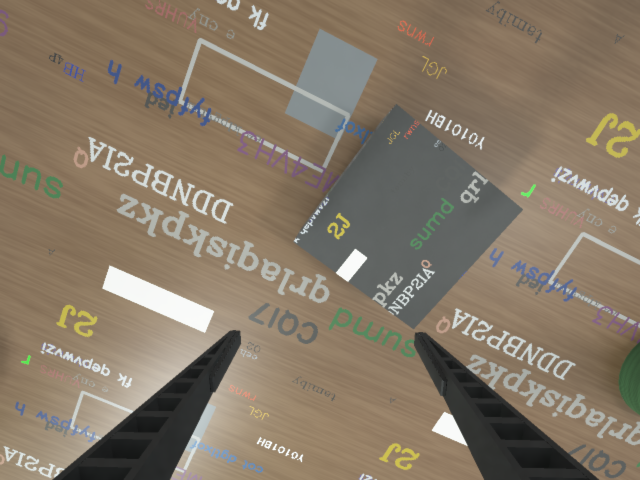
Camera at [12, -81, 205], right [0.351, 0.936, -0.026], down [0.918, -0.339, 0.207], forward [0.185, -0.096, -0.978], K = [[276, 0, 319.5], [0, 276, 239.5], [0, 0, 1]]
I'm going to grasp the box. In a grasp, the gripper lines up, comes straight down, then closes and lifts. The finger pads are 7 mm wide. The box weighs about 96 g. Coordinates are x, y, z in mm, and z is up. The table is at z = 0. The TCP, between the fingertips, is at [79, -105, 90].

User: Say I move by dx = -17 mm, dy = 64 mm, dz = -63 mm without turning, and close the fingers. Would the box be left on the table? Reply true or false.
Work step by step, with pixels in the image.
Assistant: Open fingertips: [348, 231] and [471, 232]
Their height above the table: 26 mm
Way in: a finger hits the box at [484, 241].
Answer: true
